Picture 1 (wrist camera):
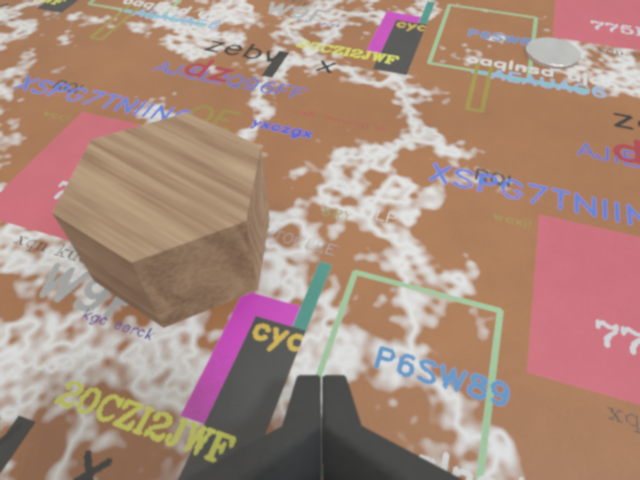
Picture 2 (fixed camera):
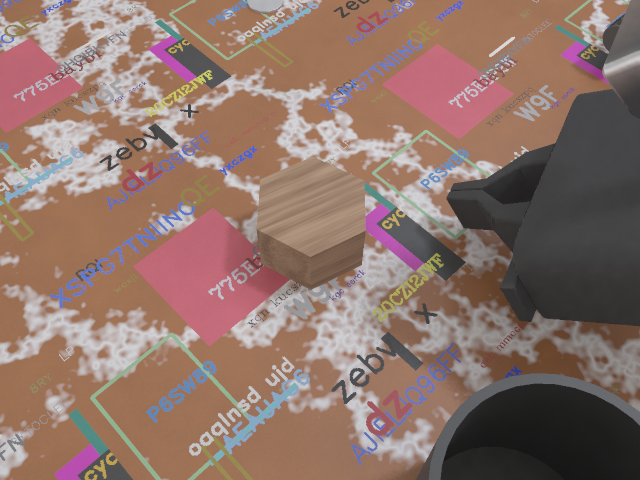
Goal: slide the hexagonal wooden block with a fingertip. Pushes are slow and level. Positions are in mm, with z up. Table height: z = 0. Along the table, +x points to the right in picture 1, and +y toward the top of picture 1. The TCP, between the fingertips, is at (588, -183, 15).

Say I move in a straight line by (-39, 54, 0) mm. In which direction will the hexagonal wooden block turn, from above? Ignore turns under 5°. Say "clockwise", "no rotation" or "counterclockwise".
no rotation
